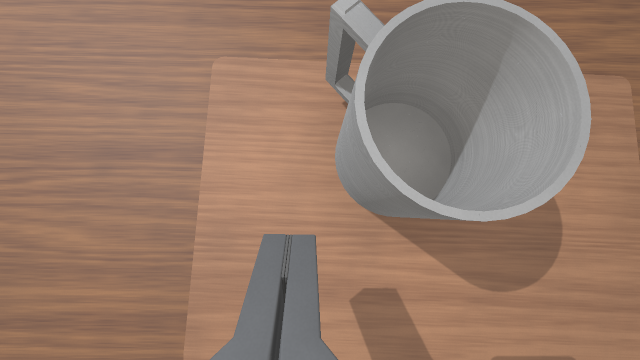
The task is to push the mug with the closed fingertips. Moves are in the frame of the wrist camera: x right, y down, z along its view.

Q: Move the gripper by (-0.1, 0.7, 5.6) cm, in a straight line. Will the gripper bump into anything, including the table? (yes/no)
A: no
